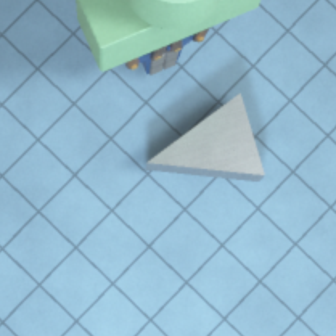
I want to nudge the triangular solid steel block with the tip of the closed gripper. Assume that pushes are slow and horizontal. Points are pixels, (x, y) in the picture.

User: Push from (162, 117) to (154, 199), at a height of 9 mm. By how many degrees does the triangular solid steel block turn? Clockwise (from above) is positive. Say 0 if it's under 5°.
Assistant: -32
